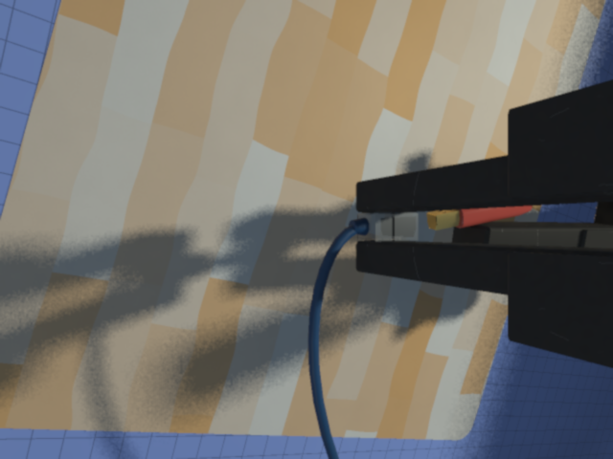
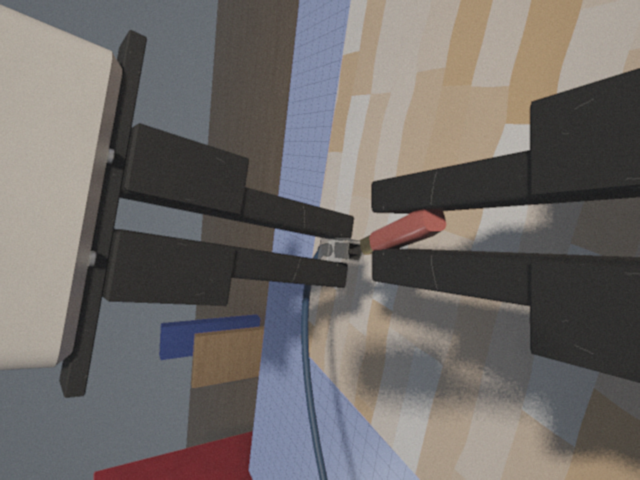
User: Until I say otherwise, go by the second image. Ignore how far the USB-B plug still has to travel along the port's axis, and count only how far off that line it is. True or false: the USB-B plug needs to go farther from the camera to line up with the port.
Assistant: True
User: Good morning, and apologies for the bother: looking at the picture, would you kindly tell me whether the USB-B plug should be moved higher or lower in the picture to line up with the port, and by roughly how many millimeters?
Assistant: Lower, by 2.6 mm
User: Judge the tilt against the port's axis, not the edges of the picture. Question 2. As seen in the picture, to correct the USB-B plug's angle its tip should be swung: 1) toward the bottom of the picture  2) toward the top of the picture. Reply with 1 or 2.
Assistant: 2
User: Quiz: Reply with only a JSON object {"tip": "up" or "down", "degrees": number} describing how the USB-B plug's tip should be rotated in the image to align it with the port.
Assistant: {"tip": "up", "degrees": 12}
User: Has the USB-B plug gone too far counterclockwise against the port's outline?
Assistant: Yes
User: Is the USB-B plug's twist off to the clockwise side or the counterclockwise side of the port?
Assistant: counterclockwise
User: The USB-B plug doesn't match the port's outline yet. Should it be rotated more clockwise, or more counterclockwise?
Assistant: It should be rotated more clockwise.
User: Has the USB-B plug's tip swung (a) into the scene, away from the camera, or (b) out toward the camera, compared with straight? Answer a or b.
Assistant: a
